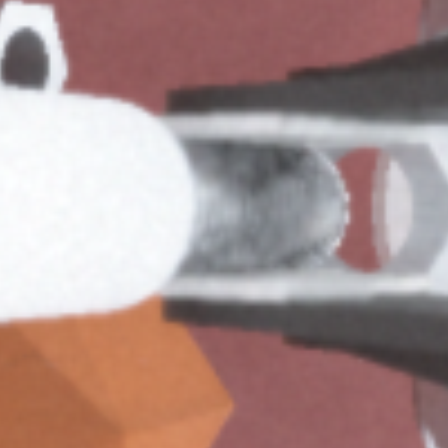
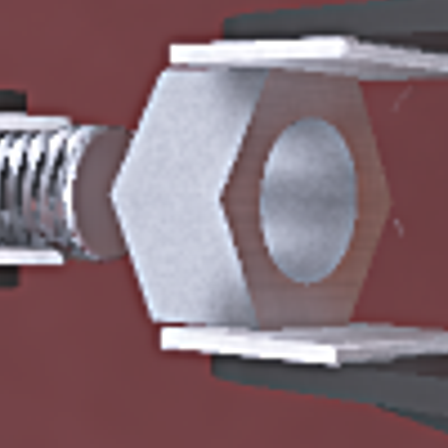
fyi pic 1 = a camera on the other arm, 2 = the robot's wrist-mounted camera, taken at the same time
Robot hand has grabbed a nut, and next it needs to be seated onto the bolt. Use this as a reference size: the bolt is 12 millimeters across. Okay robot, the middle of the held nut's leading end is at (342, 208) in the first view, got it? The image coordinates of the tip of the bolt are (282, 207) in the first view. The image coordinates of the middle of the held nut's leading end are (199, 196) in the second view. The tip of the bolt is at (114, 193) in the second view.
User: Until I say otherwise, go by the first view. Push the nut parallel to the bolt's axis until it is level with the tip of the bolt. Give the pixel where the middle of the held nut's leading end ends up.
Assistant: (299, 208)
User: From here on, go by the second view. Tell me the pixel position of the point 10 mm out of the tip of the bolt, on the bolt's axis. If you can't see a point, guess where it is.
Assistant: (211, 197)
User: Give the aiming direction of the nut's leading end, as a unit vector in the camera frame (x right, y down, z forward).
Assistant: [-0.64, -0.04, 0.76]
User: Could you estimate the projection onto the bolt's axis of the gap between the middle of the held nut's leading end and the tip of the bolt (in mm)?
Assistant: 9.9 mm
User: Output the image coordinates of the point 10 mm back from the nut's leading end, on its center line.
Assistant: (308, 200)
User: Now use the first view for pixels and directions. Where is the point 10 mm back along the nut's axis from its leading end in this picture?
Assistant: (381, 209)
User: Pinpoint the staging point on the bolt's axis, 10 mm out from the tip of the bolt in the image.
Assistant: (326, 208)
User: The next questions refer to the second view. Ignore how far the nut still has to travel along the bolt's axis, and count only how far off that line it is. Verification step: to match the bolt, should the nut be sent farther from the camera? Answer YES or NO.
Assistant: YES
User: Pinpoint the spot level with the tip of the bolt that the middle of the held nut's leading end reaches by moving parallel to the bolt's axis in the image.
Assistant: (103, 193)
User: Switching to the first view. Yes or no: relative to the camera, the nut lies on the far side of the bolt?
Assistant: No
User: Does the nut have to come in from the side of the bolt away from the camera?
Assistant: No
